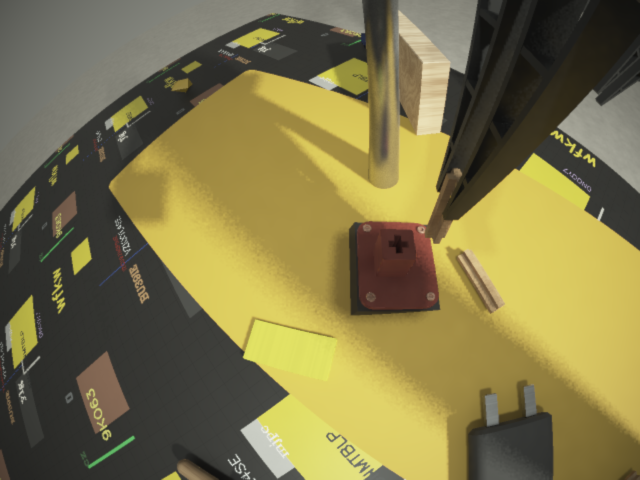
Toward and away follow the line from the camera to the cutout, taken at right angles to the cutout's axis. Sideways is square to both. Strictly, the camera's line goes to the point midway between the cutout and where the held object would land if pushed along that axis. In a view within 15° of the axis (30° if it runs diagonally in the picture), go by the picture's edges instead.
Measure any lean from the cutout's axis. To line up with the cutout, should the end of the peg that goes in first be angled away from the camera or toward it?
away
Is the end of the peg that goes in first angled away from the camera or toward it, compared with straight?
toward
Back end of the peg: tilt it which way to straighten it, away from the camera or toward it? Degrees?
Toward the camera, 2.8°
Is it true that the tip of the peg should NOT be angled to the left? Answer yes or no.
no
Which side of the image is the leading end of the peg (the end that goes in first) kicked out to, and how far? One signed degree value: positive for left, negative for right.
-5.1°
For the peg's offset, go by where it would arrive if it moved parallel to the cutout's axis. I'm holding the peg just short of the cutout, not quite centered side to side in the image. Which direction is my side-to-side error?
Rightward.
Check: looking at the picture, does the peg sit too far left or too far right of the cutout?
Too far right
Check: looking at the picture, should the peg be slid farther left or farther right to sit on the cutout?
Farther left
